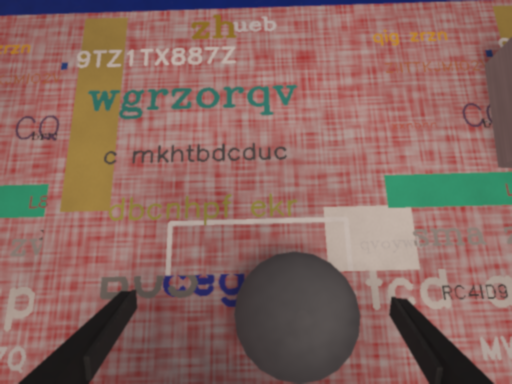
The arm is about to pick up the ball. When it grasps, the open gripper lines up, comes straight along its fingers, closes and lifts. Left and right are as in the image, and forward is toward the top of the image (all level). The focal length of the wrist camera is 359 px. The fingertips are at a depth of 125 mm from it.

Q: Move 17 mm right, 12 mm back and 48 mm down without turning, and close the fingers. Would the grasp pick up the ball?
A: Yes.

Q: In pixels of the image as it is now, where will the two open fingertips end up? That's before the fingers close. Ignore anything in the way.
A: (203, 324) and (393, 330)

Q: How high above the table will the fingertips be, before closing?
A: 20 mm
